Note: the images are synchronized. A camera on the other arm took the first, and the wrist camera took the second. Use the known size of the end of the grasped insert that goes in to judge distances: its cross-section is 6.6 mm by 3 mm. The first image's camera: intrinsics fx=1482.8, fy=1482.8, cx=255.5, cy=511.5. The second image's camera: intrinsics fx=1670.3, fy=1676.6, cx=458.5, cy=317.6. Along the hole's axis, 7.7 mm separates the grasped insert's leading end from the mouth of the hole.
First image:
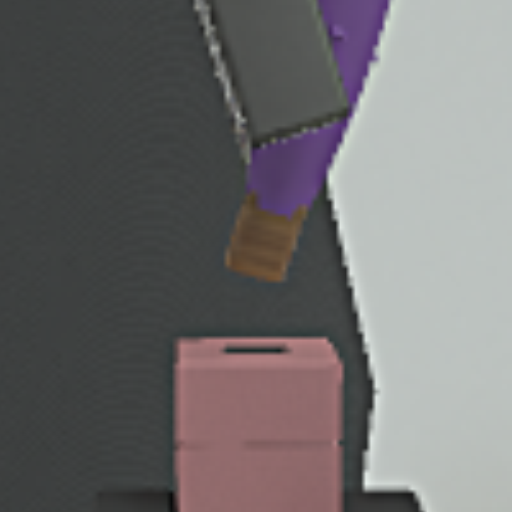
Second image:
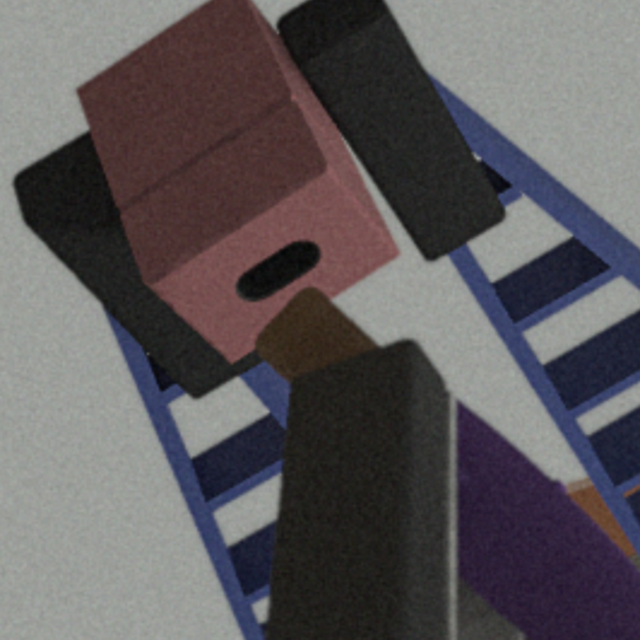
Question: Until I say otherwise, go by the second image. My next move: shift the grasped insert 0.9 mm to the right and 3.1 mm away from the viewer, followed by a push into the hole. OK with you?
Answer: Not yet. Tilt the grasped insert's back end 20° to the left and 9° toward the viewer, pivoting on its tip. Then make that move, and guide it straight in.

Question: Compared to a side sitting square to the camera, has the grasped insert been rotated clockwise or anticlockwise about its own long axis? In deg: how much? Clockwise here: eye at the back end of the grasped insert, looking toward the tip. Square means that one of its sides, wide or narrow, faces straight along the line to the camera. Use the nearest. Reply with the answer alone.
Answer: 0°

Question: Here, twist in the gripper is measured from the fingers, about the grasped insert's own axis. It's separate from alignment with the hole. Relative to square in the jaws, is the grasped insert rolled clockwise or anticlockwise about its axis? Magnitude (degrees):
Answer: 8° anticlockwise
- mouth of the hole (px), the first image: (255, 349)
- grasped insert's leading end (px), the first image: (252, 271)
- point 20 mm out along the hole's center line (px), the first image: (255, 155)
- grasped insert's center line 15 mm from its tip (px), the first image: (298, 138)
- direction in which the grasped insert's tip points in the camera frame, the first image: [-0.31, 0.83, 0.47]
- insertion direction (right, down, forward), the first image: [0.00, 0.96, 0.29]
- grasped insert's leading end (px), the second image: (286, 318)
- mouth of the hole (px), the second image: (278, 271)
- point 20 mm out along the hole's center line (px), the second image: (360, 458)
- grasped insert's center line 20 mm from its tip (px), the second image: (465, 490)
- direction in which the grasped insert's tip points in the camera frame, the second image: [-0.67, -0.59, 0.44]
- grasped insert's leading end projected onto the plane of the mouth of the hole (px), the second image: (256, 250)
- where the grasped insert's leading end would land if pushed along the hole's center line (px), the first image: (252, 343)

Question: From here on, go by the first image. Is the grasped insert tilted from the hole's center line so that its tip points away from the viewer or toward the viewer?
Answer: away

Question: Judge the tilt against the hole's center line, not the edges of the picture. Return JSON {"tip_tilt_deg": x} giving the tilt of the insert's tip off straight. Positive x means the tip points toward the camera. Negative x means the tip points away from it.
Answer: {"tip_tilt_deg": -12}

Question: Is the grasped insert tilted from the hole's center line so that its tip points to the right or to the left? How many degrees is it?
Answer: 18° left

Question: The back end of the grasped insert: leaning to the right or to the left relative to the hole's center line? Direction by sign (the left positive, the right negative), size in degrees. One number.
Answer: -18

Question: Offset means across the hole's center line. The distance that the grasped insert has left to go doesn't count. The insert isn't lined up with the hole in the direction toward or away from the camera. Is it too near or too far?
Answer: Too far

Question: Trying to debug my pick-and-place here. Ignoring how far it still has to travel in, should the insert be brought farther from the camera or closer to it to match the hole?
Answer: Closer
